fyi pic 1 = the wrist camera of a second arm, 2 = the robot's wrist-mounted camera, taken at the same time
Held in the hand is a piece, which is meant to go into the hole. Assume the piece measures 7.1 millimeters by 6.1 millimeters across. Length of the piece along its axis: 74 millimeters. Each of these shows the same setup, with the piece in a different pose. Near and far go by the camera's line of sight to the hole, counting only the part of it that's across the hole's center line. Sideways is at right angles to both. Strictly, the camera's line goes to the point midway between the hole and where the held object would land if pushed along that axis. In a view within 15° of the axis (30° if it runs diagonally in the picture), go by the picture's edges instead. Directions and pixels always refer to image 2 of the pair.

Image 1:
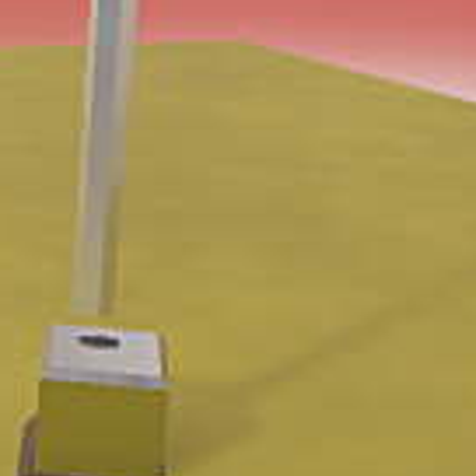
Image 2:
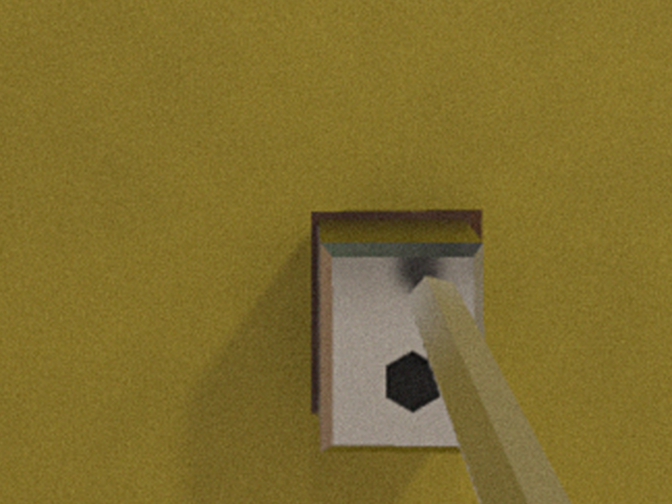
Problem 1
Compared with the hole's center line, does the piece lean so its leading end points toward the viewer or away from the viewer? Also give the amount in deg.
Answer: toward, 2 degrees

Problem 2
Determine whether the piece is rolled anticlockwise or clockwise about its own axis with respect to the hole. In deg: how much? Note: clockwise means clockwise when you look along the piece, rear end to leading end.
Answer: anticlockwise, 18 degrees

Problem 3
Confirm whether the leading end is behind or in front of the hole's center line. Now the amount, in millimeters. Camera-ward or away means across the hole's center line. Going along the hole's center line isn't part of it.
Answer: in front, 11.2 mm
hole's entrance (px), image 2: [412, 381]
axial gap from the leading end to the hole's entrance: 8.8 mm

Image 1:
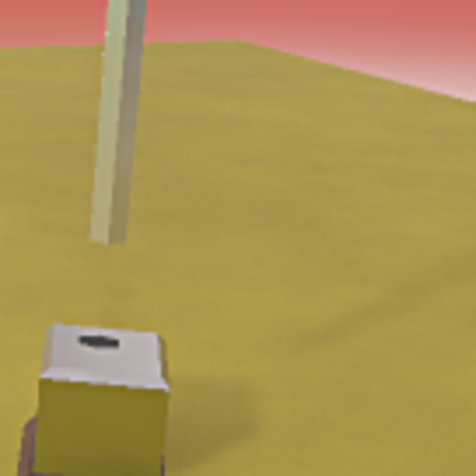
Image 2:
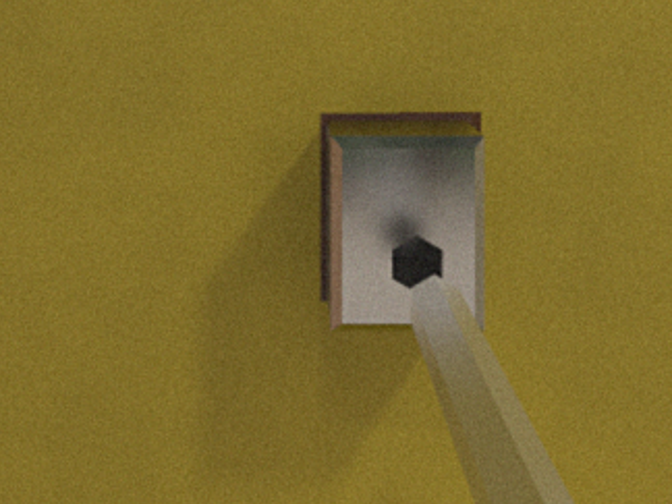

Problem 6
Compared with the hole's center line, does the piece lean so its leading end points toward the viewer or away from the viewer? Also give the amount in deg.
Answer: 0 degrees

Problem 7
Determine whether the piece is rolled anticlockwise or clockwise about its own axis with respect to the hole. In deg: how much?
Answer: 0 degrees

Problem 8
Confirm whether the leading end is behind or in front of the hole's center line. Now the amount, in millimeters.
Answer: 0.0 mm
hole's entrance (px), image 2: [417, 264]
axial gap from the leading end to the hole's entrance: 17.9 mm

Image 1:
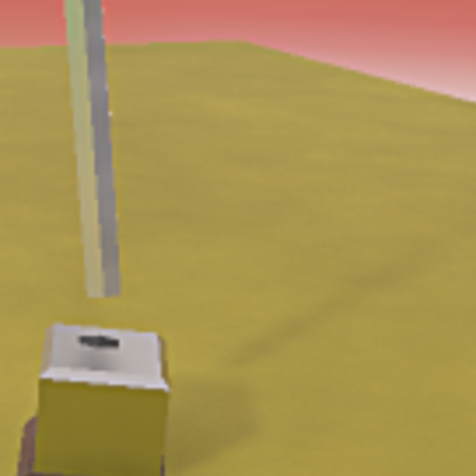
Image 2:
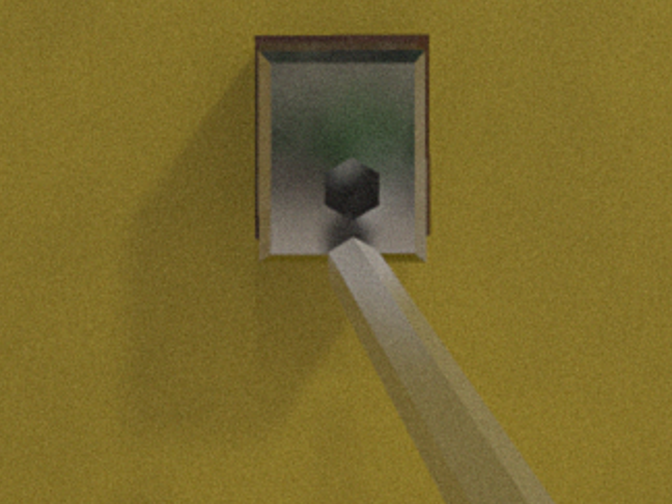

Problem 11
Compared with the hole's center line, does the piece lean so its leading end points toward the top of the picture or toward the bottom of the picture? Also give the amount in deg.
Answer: up, 5 degrees

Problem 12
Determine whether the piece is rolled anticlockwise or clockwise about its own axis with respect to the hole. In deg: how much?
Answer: 0 degrees

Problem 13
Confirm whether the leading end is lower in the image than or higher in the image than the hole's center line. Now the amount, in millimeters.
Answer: lower, 8.1 mm
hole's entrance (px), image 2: [352, 189]
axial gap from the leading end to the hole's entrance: 6.4 mm

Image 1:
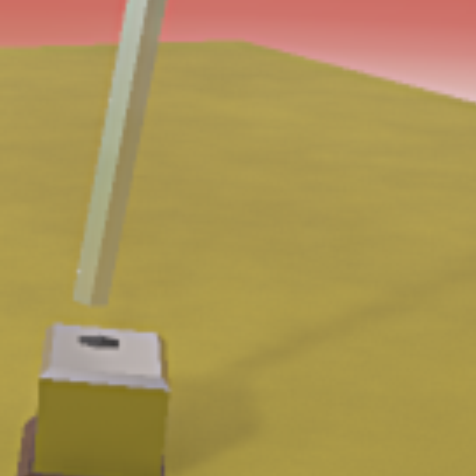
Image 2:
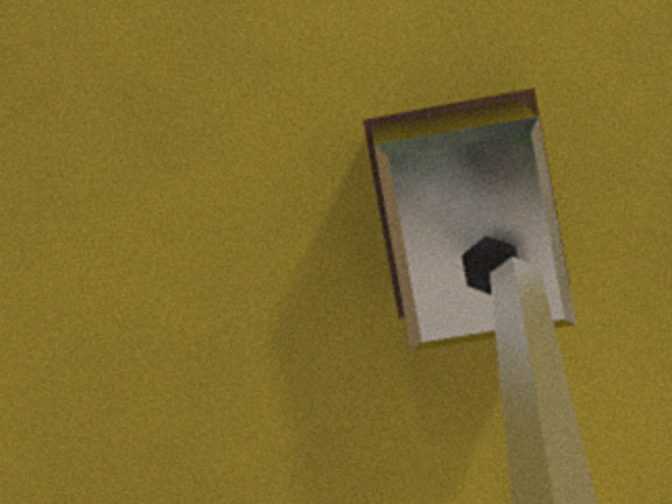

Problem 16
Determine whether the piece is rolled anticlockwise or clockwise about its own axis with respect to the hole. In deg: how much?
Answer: clockwise, 1 degree

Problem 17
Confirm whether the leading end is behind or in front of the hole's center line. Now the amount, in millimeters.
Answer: behind, 1.3 mm
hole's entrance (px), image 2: [491, 266]
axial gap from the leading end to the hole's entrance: 6.9 mm

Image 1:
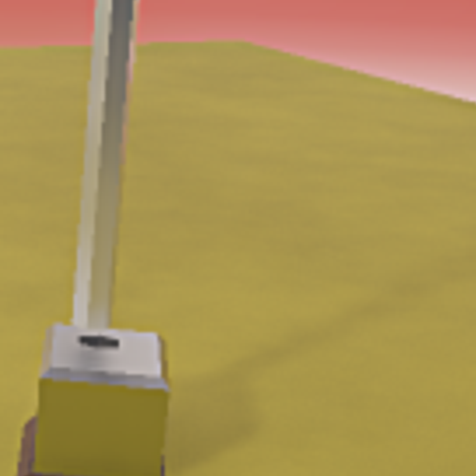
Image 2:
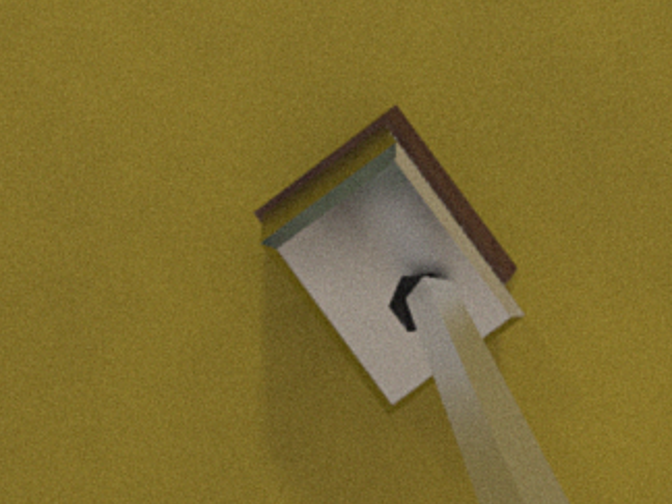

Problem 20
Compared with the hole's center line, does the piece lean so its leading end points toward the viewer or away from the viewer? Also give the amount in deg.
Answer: 0 degrees

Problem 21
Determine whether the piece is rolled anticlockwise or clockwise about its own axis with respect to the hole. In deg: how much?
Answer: clockwise, 15 degrees

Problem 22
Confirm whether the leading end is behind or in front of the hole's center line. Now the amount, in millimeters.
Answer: in front, 0.2 mm
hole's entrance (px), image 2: [420, 302]
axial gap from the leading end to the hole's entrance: 2.9 mm
